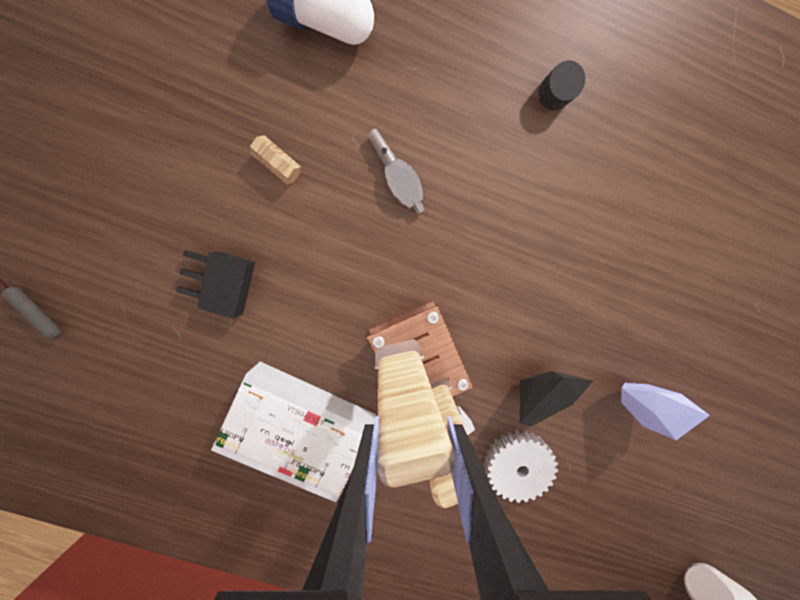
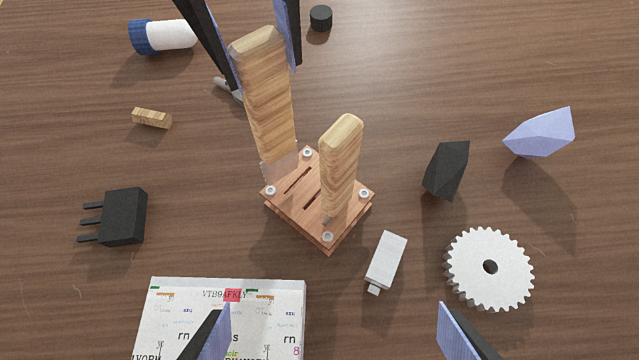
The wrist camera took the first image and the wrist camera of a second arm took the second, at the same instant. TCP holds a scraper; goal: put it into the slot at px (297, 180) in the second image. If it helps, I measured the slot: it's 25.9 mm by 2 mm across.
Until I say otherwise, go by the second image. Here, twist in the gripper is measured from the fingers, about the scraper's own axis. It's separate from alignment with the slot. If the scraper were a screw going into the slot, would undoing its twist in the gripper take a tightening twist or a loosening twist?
It would take a tightening twist of 12 degrees.
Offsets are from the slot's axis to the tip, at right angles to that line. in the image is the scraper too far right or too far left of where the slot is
too far left
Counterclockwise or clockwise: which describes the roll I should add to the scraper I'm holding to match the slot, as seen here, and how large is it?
Counterclockwise, 12°.
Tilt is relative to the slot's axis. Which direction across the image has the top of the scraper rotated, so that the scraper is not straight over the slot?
Right
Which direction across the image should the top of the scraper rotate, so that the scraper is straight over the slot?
Left
